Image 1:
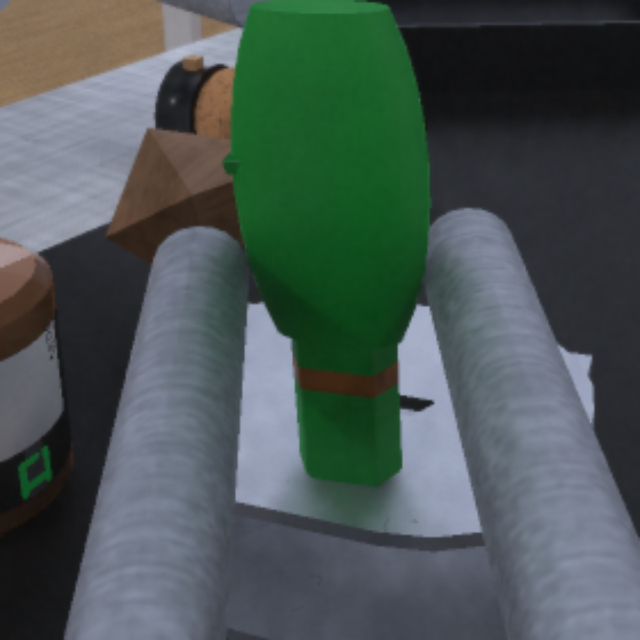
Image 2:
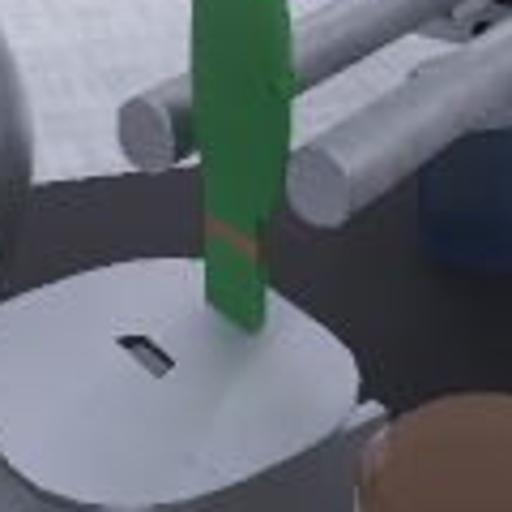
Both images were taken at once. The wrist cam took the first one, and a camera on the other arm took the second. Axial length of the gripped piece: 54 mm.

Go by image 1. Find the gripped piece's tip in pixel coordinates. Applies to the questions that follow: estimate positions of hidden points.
(347, 472)
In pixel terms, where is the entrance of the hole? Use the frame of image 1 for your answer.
(383, 401)
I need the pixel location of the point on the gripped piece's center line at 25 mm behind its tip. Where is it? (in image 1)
(335, 273)
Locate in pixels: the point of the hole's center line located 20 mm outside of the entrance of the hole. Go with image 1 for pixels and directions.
(381, 255)
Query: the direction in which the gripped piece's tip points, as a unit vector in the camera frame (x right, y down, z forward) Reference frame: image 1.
[0.05, 0.94, 0.33]
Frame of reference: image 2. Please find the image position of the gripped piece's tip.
(238, 315)
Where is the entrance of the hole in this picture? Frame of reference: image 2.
(147, 353)
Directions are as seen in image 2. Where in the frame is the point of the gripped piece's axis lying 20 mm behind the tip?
(239, 184)
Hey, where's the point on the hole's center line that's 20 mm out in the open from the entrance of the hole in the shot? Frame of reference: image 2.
(139, 217)
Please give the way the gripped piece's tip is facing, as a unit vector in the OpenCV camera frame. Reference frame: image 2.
[-0.02, 0.95, 0.31]
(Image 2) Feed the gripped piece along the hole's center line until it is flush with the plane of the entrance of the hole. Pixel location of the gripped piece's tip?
(238, 317)
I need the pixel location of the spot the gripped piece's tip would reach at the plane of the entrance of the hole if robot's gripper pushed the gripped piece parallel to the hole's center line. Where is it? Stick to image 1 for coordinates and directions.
(347, 474)
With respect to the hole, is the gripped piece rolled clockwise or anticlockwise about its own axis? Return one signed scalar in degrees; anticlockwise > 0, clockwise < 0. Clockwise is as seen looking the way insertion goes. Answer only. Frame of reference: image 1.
3
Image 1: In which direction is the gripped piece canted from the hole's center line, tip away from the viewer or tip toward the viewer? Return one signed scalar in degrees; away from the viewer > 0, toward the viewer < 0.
1
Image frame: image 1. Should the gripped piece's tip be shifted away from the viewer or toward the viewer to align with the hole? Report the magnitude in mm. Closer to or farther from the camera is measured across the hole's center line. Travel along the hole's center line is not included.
14.0 mm away
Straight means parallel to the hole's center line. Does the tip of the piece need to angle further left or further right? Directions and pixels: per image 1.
Further left
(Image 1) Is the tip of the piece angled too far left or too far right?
Too far right
